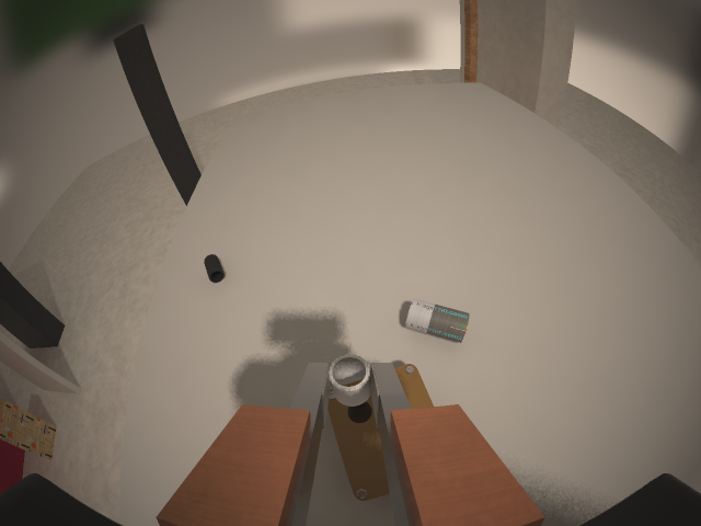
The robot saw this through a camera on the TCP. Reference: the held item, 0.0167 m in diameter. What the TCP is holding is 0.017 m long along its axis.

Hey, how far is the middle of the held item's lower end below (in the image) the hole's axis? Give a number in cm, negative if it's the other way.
0.7
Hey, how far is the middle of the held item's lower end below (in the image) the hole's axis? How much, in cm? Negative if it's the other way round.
0.7
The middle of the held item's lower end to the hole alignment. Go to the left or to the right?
Left
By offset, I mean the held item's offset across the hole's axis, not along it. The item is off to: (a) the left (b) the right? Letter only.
b
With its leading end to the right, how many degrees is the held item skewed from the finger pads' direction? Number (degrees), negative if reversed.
5
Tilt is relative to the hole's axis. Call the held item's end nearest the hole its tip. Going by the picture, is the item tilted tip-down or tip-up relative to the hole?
tip-down
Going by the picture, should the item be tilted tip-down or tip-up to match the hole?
tip-up
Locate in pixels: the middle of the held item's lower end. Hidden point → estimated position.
[352, 389]
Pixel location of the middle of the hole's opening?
[359, 411]
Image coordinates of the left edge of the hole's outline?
[347, 411]
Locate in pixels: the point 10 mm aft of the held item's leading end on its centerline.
[350, 379]
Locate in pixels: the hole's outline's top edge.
[359, 400]
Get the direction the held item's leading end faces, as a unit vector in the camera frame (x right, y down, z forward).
[0.08, 0.75, 0.66]
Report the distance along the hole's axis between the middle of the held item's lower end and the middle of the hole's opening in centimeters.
Hard to tell when looking along the axis: about 7.5 to 9.7 cm. A look from the side would help.
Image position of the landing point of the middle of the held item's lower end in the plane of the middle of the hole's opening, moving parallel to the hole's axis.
[365, 421]
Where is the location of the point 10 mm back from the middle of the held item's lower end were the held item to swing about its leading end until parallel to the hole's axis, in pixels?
[349, 382]
